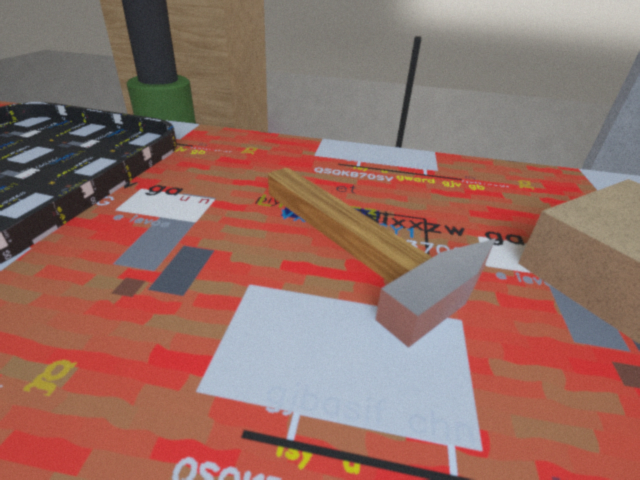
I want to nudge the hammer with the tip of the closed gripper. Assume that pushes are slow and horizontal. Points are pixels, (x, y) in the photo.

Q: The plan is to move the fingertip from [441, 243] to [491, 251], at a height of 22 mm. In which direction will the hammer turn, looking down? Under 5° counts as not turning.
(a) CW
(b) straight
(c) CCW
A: a
